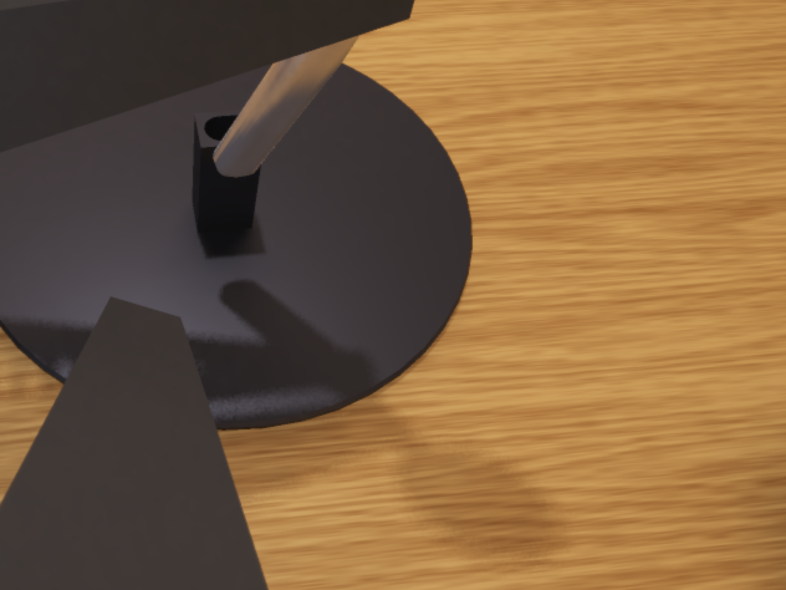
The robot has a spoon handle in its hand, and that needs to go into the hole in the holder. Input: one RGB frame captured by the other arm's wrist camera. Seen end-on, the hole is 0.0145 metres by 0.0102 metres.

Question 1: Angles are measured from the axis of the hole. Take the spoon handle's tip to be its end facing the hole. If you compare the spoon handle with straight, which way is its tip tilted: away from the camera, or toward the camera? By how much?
Away from the camera, 7 degrees

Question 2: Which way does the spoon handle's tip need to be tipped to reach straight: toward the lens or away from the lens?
Toward the lens, by 7°.

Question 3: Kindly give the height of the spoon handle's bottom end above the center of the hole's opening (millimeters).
2.1 mm

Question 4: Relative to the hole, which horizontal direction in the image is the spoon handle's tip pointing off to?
Left

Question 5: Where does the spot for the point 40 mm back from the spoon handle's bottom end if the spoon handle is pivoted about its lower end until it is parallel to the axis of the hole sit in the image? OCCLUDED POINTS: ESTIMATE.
(240, 45)

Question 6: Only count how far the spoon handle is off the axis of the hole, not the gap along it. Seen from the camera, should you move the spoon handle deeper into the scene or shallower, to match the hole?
Deeper

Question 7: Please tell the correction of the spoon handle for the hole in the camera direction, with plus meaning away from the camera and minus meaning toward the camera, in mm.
+18.1 mm

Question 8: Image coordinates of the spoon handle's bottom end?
(229, 168)

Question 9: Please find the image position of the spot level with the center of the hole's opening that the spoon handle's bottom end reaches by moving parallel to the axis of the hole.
(229, 173)

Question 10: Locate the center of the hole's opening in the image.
(228, 127)
